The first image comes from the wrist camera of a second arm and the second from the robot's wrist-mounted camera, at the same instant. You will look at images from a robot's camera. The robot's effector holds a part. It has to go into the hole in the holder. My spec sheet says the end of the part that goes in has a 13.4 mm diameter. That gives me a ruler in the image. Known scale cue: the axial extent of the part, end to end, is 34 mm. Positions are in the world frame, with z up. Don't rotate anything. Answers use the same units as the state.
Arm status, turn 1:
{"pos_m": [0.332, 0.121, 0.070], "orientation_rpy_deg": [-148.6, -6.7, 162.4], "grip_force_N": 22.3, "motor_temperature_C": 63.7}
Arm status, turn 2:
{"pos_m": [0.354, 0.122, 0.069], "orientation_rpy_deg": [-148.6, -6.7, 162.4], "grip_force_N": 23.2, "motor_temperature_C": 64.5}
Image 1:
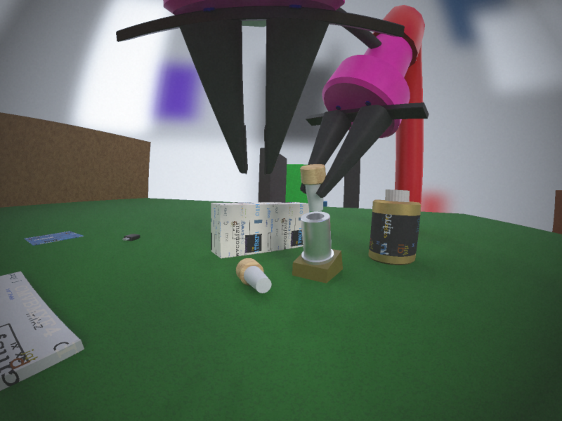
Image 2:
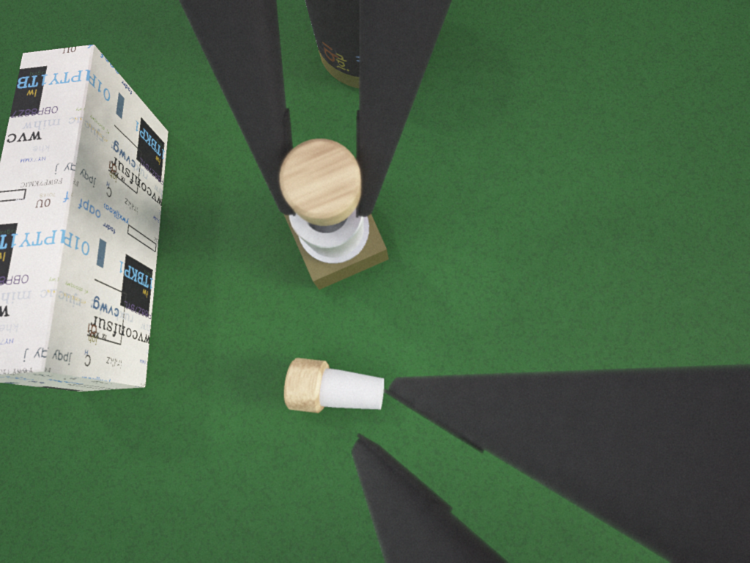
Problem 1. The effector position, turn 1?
[0.332, 0.121, 0.070]
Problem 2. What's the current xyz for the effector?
[0.354, 0.122, 0.069]
